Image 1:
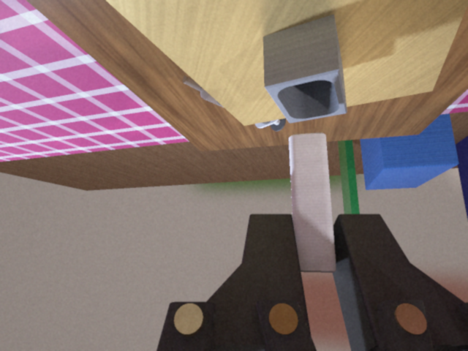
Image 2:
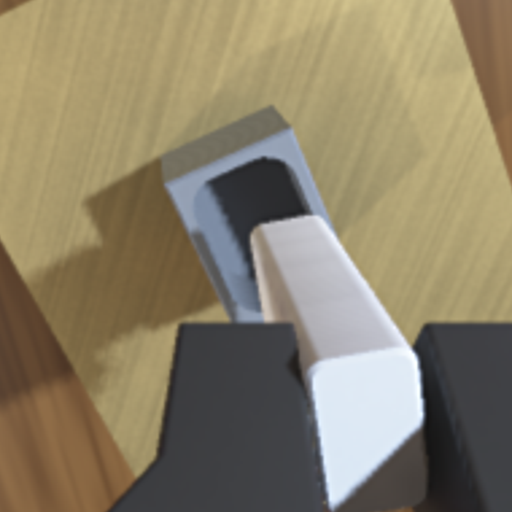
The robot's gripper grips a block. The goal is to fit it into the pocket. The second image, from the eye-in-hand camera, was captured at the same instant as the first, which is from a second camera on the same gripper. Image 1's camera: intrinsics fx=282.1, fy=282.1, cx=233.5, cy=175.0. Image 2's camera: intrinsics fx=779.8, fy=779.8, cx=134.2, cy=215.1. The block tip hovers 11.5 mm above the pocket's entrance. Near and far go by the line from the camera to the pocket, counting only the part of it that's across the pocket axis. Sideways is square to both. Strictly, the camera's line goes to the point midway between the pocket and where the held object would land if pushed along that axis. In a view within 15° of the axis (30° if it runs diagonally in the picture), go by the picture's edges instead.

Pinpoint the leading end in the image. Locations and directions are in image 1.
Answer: (305, 143)

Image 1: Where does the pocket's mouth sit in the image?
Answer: (309, 102)

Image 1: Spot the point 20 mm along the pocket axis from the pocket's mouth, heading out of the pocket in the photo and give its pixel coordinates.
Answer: (314, 177)

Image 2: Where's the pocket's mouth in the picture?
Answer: (263, 237)

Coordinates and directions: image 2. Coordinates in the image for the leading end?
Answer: (294, 278)

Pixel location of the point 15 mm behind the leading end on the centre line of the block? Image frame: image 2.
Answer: (325, 343)

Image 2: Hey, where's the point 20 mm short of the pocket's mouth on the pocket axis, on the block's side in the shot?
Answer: (293, 307)

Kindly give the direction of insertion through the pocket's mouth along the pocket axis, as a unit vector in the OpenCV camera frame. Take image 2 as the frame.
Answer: [0.00, -0.33, 0.94]

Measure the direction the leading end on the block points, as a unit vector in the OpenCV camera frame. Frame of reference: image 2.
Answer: [0.00, -0.33, 0.94]

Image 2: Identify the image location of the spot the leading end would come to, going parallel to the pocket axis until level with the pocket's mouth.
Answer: (276, 241)

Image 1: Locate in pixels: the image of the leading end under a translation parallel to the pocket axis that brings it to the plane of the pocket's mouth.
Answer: (303, 101)

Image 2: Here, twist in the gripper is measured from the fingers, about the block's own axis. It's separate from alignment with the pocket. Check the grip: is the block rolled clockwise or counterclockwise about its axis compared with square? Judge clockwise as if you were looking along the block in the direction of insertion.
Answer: counterclockwise

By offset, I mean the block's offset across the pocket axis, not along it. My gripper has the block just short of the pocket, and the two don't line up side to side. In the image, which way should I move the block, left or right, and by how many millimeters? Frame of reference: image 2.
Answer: Left, 1.3 mm

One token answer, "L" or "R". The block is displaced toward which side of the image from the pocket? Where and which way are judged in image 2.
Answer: R

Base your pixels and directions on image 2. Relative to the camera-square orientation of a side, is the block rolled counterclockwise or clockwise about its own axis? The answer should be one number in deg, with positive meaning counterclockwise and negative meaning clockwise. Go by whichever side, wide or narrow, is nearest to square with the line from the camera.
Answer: -15

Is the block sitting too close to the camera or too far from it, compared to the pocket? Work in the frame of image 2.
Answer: Too far

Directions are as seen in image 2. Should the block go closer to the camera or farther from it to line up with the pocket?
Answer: Closer

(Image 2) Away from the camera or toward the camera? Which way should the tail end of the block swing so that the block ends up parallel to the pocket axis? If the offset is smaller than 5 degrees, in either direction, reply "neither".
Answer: neither

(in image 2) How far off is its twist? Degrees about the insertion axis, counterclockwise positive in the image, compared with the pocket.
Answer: -14
